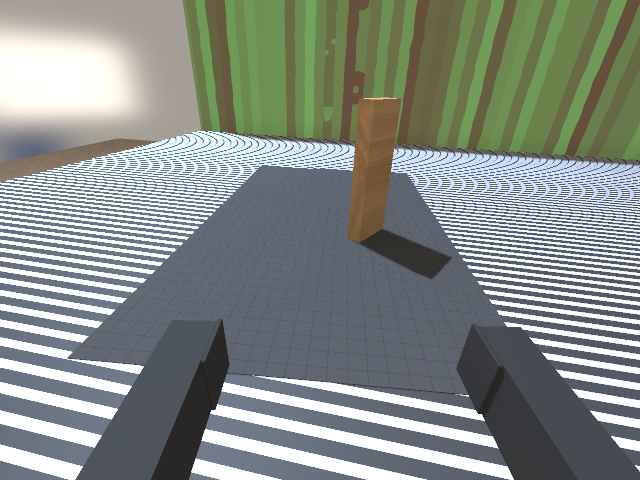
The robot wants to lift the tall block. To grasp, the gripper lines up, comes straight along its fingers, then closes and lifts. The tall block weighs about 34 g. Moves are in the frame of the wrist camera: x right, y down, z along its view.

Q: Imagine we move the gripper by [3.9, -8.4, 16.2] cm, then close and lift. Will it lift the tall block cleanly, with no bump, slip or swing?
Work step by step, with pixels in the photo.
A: Open fingertips: [335, 173] and [417, 176]
Their height above the table: 5.5 cm
Way in: clear.
The fingers overlap it by 1.7 cm from their tips.
Width at the pads: 2.2 cm
Once gripped, the pads press on it head-on.
Weight: about 34 g
Center of mass: [372, 172]
The pads can hold that.
Answer: Yes.

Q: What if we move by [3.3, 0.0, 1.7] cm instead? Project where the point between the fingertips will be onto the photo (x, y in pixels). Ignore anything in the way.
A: [438, 327]

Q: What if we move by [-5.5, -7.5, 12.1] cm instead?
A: [251, 174]
